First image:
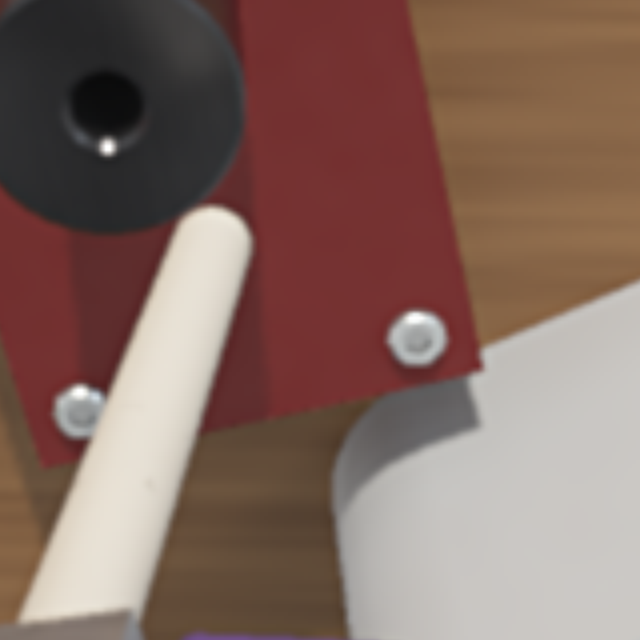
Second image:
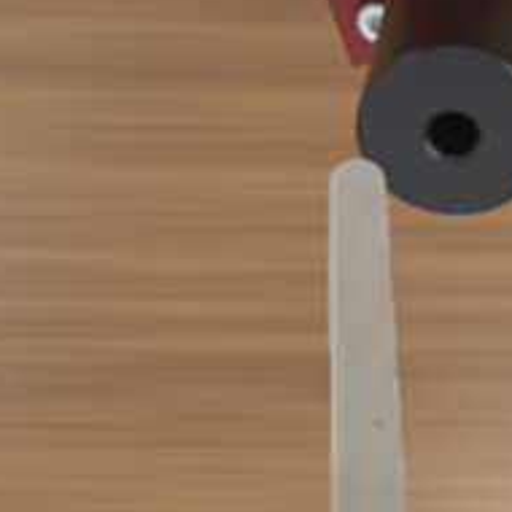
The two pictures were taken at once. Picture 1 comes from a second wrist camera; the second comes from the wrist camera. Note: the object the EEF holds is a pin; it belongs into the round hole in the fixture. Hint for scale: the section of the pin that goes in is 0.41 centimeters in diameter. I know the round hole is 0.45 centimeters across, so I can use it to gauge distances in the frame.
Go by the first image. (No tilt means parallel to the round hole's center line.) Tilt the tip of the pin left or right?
Left
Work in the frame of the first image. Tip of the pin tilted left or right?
Right
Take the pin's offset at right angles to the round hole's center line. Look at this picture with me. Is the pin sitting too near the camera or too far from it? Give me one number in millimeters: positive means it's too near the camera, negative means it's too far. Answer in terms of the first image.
-3 mm
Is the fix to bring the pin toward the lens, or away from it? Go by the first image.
Toward the lens, 3 mm.
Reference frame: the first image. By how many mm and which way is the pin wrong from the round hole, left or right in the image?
6 mm right
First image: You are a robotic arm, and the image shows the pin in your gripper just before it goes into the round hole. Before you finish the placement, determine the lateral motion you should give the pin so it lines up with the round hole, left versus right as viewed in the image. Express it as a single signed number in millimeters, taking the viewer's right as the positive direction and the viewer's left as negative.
-6 mm
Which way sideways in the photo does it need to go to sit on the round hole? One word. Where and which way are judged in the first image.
left
